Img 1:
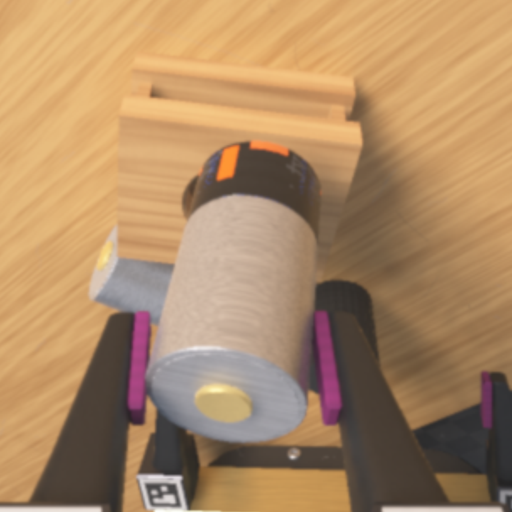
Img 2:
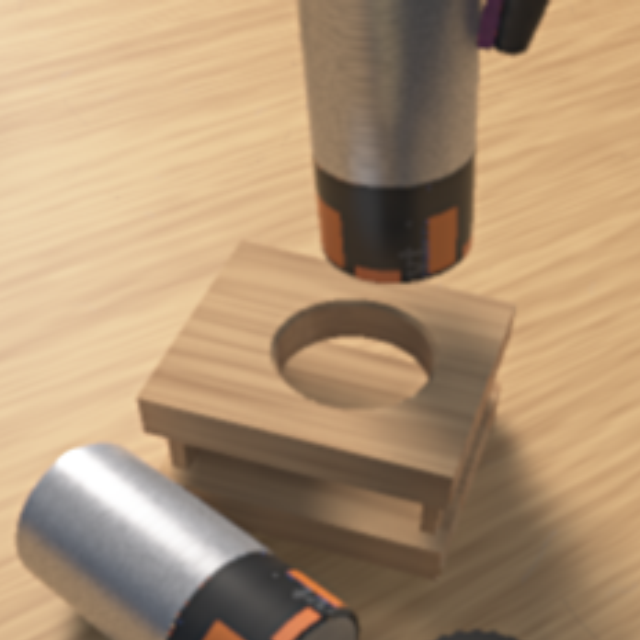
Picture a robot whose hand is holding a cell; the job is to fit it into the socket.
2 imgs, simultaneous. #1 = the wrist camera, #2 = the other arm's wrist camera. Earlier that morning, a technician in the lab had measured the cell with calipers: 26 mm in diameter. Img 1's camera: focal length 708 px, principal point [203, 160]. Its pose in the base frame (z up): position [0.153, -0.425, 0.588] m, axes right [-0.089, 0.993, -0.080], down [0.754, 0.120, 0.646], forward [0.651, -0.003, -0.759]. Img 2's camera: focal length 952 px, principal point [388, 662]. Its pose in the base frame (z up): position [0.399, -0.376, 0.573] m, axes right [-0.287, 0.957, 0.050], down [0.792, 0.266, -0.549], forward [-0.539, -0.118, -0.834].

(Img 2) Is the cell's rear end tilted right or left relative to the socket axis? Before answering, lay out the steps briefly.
Tip at [396, 241]
30 mm back along its center line: [390, 48]
If it were straight, that would be at [408, 50]
The difference has a component of 17.8 px left
At about 6.91 px/mm, that's 17.8 / 6.91 = 2.6 mm
Its rear end leans asin(2.6 / 30) = 5° that way, so its tip points right
Answer: left

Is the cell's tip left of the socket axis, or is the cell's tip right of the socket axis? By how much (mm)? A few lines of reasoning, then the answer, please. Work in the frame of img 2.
Tip at [396, 241], socket at [354, 351]
Gap along the axis ≈ 11.0 mm
Pushed straight in, it lands at [393, 297]
Its miss has a component of 36.1 px right
Scale that way ≈ 5.69 px/mm
Offset = 36.1 / 5.69 = 6.3 mm
Answer: right, 6.3 mm

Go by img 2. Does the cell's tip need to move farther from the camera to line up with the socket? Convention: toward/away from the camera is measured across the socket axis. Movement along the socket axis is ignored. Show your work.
Img 2: tip at [396, 241], socket at [354, 351]
Img 1: tip at [258, 188], socket at [242, 207]
Let g be the gap along the axis, d the offset away from img 2's camera, and s the offset to the right in img 2
s ≈ 6.3 mm
In img 2 it looks 18.2 mm out along the axis: 0.78 g + 0.62 d - 0.01 s = 18.2
In img 1 it looks -4.1 mm out along the axis: 0.7 g - 0.71 d - 0.13 s = -4.1
Solving: g = 11.1 mm, d = 15.5 mm
Answer: no

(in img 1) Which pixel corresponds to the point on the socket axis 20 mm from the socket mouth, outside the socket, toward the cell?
[238, 271]

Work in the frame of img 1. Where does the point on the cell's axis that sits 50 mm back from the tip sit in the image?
[224, 399]

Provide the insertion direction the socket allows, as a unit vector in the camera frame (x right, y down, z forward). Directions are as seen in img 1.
[0.08, -0.65, 0.76]

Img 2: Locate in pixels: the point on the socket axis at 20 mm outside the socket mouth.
[357, 244]

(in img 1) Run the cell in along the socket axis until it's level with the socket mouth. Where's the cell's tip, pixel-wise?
[260, 155]
